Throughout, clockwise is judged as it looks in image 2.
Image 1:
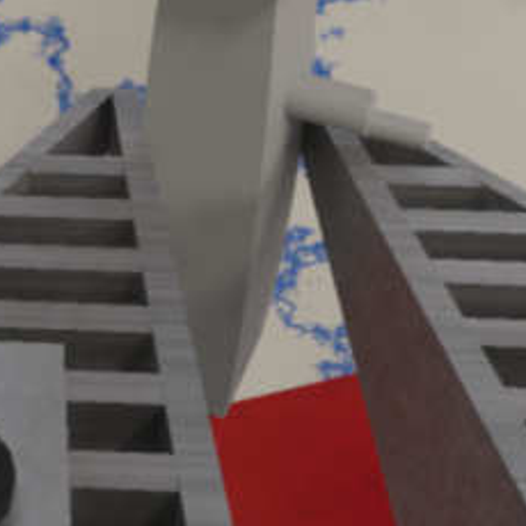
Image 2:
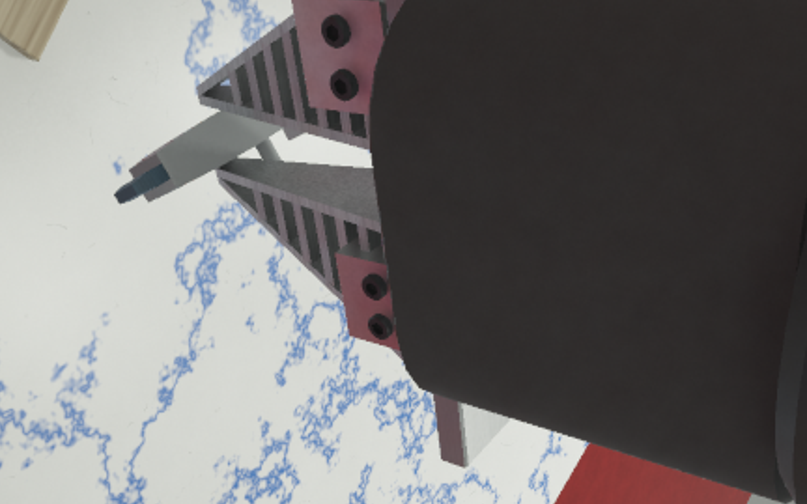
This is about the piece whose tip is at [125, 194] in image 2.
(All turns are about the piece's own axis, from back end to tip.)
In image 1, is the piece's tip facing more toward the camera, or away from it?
away

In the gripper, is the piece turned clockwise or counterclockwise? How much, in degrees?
counterclockwise, 26 degrees
